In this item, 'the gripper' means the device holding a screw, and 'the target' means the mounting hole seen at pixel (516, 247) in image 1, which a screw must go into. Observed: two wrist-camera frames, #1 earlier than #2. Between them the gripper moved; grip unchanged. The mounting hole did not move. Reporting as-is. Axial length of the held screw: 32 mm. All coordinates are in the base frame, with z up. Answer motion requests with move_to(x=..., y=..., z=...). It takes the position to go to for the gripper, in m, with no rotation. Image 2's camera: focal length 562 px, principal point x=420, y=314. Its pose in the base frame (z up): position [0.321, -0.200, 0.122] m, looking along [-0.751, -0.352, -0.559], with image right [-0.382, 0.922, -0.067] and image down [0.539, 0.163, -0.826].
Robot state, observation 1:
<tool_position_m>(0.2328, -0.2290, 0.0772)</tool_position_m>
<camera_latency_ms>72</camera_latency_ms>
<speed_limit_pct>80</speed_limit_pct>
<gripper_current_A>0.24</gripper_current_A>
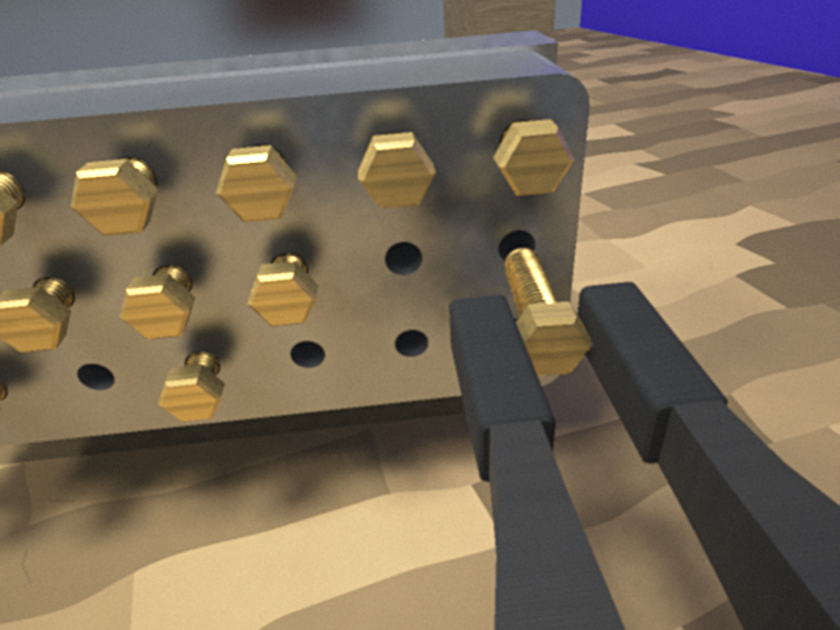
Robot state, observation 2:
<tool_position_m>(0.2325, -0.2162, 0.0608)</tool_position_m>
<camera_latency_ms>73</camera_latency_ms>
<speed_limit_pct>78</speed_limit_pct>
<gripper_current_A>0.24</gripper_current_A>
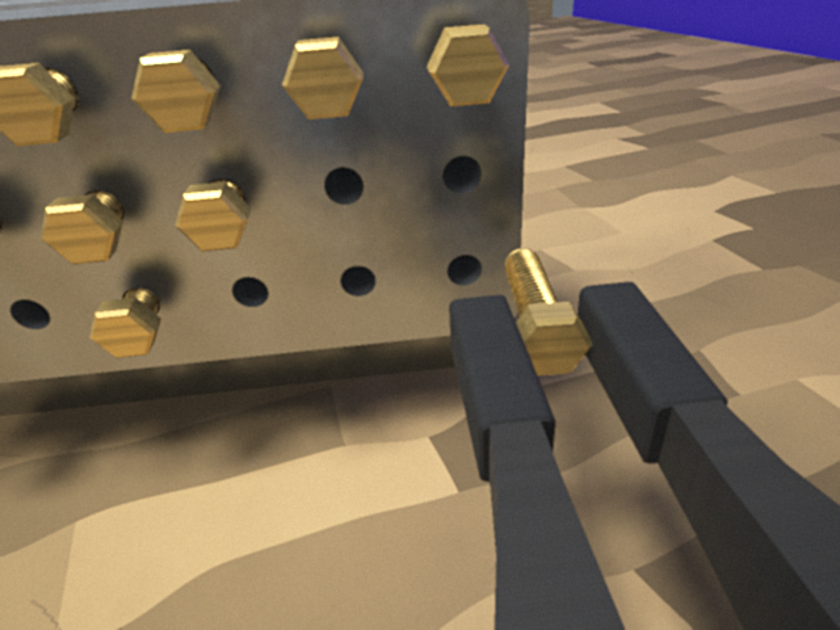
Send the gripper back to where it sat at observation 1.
move_to(x=0.2328, y=-0.2290, z=0.0772)
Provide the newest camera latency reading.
73 ms
